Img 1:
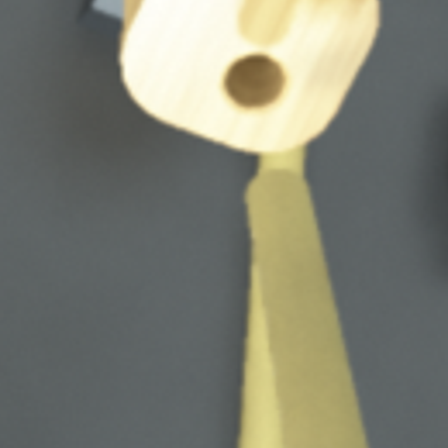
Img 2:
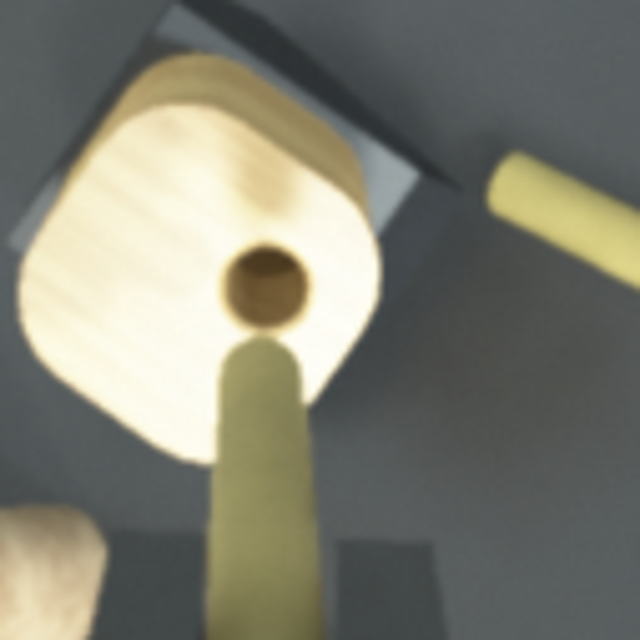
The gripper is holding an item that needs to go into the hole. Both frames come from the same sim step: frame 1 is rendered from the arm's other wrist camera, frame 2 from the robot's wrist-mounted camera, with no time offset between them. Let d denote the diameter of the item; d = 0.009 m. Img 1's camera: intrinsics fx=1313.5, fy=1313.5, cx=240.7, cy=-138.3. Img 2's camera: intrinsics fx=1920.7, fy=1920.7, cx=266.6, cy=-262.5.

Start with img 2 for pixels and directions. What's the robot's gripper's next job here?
It's lined up and straight, so guide it straight in.
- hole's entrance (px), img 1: (255,83)
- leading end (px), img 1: (277,195)
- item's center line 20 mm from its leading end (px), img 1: (294,284)
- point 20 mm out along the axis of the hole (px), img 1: (266,145)
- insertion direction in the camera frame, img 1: [-0.07, -0.32, 0.95]
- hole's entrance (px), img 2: (266,289)
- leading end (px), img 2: (260,378)
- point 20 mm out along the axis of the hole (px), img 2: (263,340)
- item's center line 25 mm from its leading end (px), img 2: (262,468)
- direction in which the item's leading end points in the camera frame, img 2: [-0.01, 0.00, 1.00]
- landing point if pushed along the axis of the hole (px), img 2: (266,286)
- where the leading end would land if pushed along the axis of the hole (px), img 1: (257,83)
